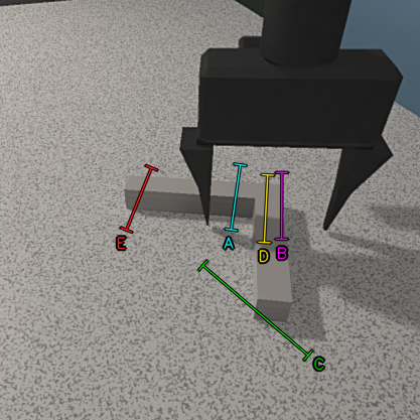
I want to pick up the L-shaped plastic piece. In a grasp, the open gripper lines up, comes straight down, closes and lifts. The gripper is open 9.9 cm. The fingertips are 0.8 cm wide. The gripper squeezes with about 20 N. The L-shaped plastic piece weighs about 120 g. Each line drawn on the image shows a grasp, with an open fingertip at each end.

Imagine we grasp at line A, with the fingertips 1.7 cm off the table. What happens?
It's held firmly, and lifts cleanly.
